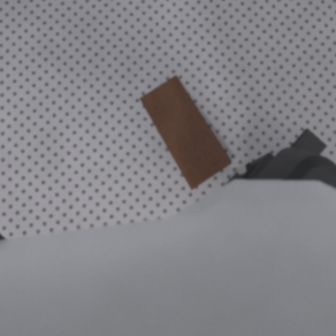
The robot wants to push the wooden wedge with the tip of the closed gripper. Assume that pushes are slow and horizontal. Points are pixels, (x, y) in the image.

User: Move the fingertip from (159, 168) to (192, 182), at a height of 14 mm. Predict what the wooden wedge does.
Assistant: It slides, and turns counterclockwise by about 15° (seen from above).
